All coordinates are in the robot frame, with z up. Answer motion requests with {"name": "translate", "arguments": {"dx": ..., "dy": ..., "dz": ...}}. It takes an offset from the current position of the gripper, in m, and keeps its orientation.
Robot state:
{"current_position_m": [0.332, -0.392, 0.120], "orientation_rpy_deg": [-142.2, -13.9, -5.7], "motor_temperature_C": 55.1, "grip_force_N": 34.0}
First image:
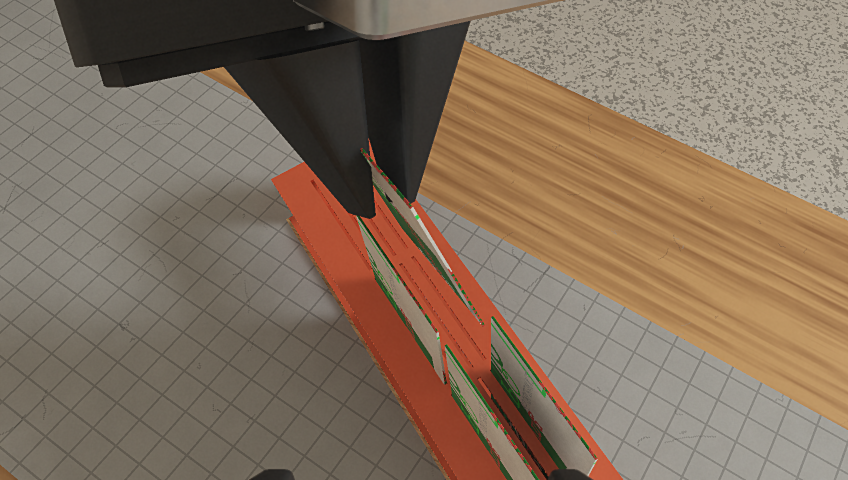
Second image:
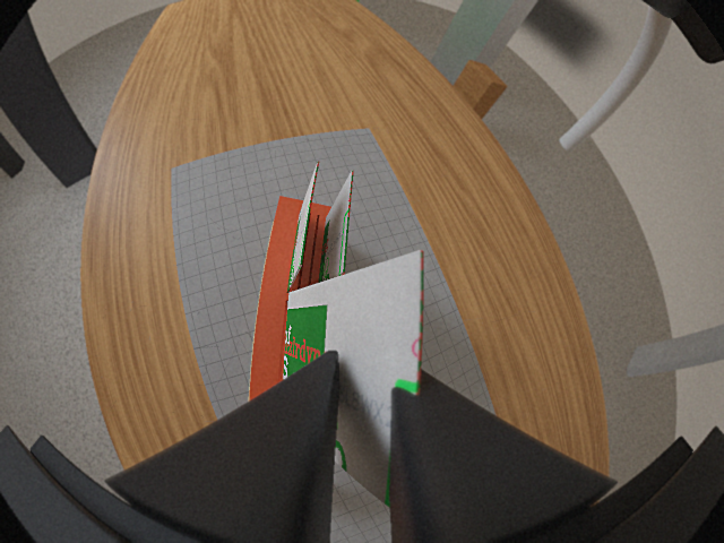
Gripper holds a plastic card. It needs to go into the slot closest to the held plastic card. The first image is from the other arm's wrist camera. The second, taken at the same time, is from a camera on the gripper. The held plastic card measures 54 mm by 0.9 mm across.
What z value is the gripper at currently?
0.120
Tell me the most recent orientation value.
[-142.2, -13.9, -5.7]
